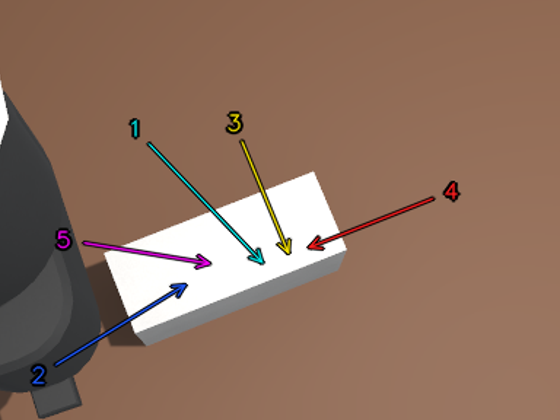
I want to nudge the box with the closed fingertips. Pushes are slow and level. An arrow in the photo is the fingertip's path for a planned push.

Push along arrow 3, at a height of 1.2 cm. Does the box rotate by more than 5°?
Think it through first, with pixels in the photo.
The push goes from [241, 141] to [288, 252].
In the photo, it goes mostly down.
The center of mass is at [227, 262].
The push's line passes right of the center of mass.
Pushing down, right of the center of mass, turns it clockwise.
Answer: Yes.
